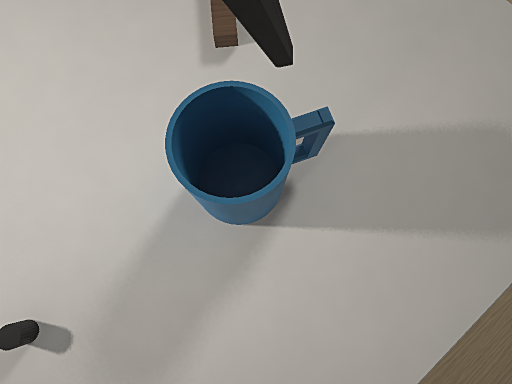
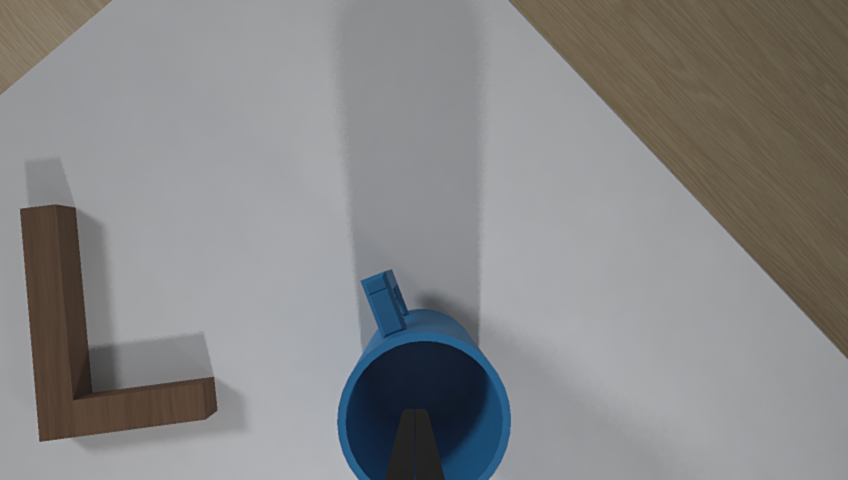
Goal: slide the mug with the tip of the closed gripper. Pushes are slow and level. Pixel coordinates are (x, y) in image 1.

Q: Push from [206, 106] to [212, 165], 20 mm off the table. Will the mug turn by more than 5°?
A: Yes
